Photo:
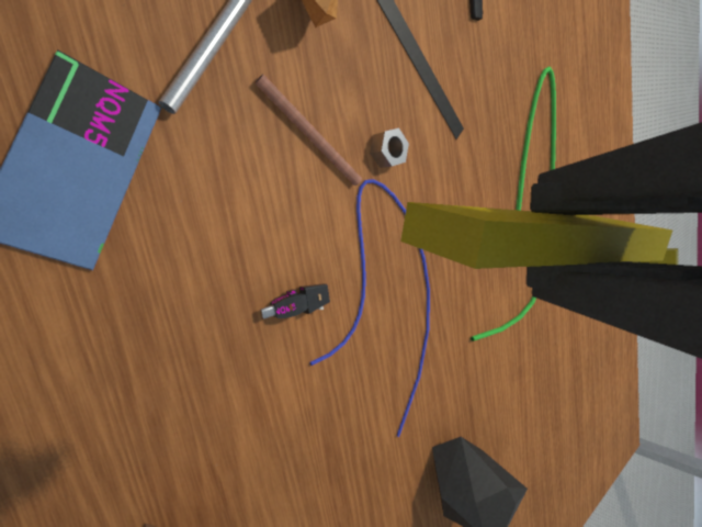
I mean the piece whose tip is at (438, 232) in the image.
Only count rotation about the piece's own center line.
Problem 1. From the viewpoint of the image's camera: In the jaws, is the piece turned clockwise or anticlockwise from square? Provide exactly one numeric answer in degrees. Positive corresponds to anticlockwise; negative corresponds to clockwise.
-11.8
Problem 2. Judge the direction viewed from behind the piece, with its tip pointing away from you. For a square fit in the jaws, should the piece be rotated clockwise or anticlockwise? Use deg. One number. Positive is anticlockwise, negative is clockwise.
-11.8
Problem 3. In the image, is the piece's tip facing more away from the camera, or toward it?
Toward
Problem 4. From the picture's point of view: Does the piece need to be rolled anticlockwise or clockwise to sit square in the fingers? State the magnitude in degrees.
Anticlockwise, 11.8°
